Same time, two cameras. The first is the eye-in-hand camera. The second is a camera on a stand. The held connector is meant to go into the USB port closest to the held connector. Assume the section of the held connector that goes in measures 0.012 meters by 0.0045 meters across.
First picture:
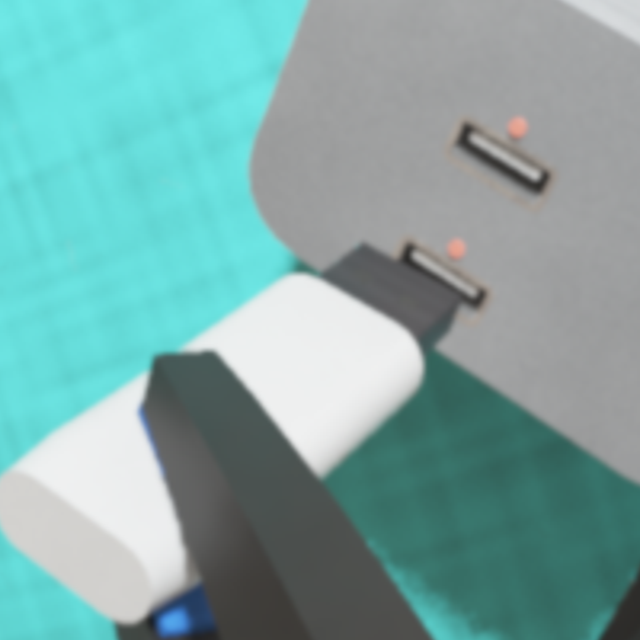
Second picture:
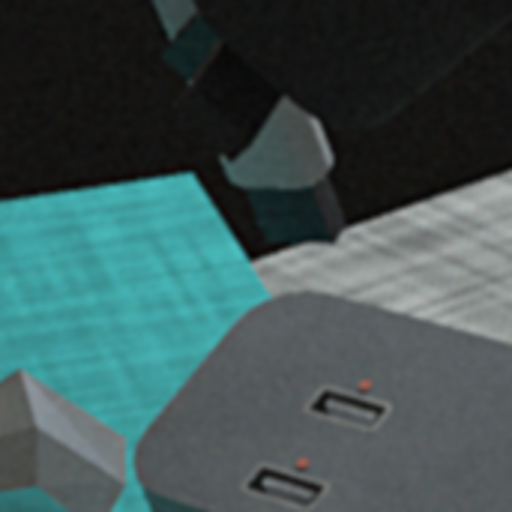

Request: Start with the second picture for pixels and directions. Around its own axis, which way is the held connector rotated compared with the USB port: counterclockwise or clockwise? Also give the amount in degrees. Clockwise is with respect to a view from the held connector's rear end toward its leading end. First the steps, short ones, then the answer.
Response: Across its leading end, its midline runs from (273, 233) to (341, 236)
Matched to the USB port, that would run from (276, 229) to (338, 240)
So it's rolled about 9° counterclockwise
Final answer: Counterclockwise, 9°
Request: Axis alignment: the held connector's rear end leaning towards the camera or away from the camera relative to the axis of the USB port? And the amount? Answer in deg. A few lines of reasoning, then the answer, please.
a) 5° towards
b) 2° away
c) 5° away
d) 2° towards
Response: If it were straight, the held connector would be seen about 51° from end-on
It's seen about 56° from end-on
Its rear end leans 56 - 51 = 5° away from the camera, so its leading end points towards the camera
Final answer: c
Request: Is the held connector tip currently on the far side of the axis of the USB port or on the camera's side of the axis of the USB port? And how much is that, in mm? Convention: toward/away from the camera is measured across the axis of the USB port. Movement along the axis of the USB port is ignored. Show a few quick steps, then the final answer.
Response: The second picture: leading end at (307, 234), USB port at (347, 408)
The first picture: leading end at (406, 286), USB port at (500, 163)
Let g be the gap along the axis, d the offset away from the second picture's camera, and s the offset to the right in the second picture
s ≈ 2.4 mm
In the second picture it looks 26.5 mm out along the axis: 0.74 g + 0.67 d = 26.5
In the first picture it looks 14.7 mm out along the axis: 0.49 g - 0.48 d - 0.73 s = 14.7
Solving: g = 34.7 mm, d = 1.2 mm
Final answer: Far side, 1.2 mm
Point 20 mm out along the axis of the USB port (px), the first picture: (442, 237)
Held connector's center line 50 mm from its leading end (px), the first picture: (85, 535)
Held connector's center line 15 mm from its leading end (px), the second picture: (275, 154)
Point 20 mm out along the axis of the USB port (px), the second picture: (317, 316)
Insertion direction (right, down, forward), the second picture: [0.27, 0.60, 0.75]
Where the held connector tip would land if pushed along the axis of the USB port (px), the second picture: (360, 399)
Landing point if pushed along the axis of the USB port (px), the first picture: (514, 149)
